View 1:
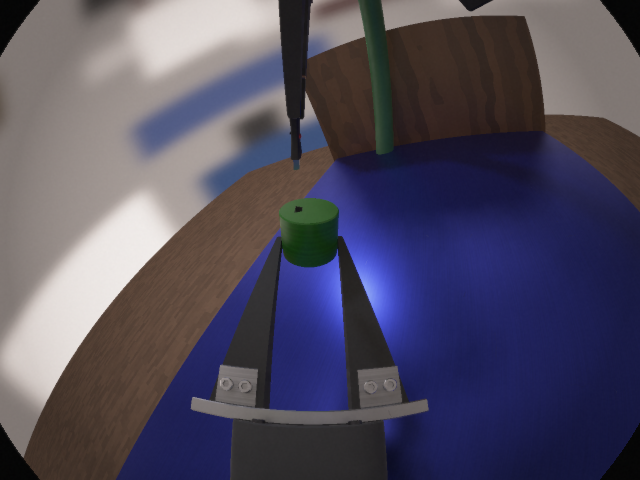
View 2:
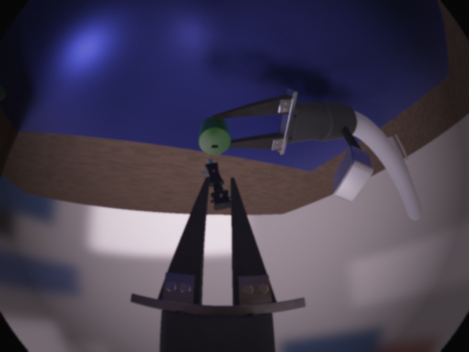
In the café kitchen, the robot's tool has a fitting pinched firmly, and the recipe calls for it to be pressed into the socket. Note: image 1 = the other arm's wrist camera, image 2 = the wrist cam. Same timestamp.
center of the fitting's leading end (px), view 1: [297, 167]
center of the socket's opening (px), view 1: [298, 209]
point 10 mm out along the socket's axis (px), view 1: [297, 193]
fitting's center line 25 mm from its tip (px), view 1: [295, 123]
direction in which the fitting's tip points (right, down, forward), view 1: [-0.01, 0.73, 0.68]
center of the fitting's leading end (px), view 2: [210, 160]
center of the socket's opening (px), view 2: [214, 146]
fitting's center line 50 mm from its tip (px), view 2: [221, 200]
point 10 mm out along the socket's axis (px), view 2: [214, 151]
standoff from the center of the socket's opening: 23.2 mm
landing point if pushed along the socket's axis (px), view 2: [210, 146]
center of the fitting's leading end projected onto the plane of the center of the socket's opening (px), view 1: [298, 205]

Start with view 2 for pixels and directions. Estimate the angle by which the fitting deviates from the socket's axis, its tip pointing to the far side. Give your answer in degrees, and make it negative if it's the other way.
+1

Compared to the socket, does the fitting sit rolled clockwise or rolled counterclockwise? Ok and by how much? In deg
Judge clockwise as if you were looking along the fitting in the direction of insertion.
Hard to tell from this view: somewhere between 29° clockwise and 8° counterclockwise. A closer look or another angle would help.

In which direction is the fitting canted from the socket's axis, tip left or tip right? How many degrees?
left, 9°

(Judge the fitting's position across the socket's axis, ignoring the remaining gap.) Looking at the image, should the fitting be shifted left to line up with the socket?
No

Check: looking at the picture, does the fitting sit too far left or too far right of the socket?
Too far left

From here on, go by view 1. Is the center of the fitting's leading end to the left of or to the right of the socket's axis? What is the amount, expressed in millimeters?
right, 0.1 mm

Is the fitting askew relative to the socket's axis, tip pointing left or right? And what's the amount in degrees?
0°
